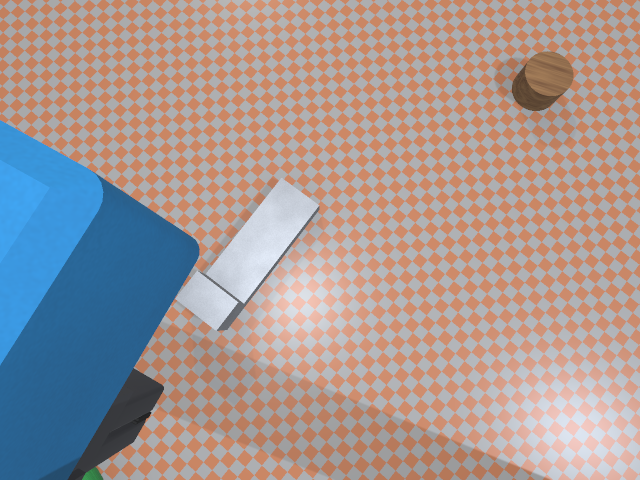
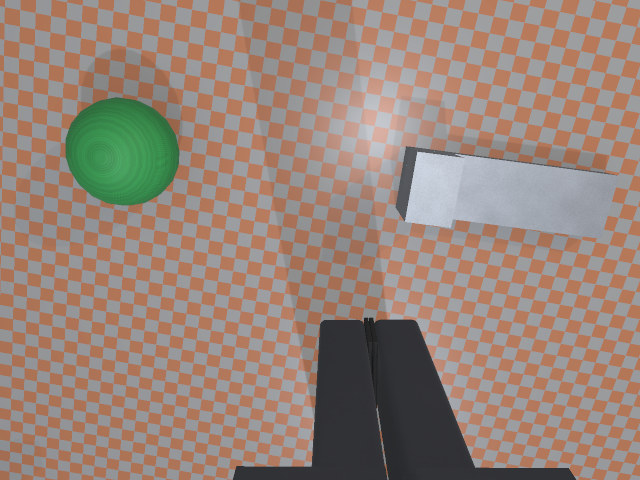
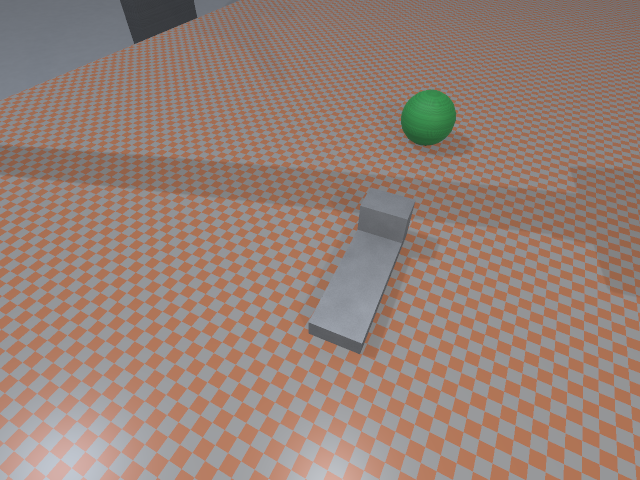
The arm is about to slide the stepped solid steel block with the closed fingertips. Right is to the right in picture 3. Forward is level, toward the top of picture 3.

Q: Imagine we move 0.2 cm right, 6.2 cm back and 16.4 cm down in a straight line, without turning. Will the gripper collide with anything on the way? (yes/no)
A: yes
